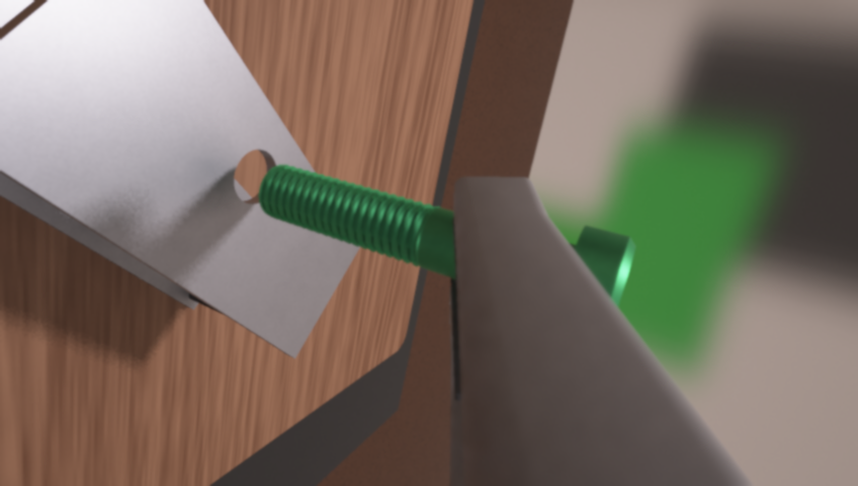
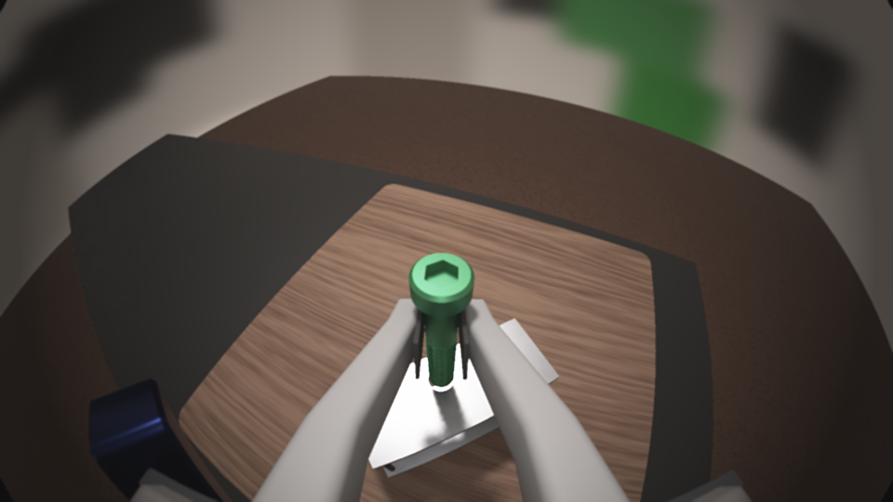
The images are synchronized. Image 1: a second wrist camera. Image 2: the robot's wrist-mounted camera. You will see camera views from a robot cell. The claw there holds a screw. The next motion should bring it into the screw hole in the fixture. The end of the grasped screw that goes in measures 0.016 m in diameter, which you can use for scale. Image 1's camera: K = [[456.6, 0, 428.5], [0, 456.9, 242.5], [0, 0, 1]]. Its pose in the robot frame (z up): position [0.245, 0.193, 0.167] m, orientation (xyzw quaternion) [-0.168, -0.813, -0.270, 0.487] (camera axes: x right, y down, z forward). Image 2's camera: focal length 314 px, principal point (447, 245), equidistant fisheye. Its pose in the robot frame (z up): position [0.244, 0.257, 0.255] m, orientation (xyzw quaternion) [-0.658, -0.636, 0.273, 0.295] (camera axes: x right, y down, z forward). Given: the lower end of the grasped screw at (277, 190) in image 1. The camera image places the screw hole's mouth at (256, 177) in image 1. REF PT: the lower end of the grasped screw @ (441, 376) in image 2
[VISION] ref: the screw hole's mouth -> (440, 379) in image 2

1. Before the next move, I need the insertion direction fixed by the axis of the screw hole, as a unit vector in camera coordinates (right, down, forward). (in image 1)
[-0.88, -0.28, 0.38]
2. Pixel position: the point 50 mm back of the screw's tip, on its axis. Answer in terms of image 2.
(441, 335)
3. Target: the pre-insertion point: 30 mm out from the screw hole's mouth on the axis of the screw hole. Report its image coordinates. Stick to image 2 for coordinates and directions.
(440, 358)
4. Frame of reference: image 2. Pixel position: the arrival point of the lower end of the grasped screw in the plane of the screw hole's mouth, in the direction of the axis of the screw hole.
(441, 383)
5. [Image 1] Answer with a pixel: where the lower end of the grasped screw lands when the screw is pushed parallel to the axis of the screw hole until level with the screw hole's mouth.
(249, 182)
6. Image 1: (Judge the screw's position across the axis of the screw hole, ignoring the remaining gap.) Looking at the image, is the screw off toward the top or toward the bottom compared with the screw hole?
It's off toward the bottom of the image.
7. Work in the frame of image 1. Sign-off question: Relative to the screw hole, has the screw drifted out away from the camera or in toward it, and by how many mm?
In toward the camera, 2.2 mm
